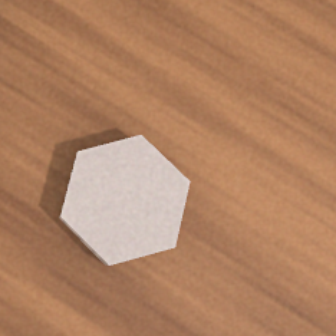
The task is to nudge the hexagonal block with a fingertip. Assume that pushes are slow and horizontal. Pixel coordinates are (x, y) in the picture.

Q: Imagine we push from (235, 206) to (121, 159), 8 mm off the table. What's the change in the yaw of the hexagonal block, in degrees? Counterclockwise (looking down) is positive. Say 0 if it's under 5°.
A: 44
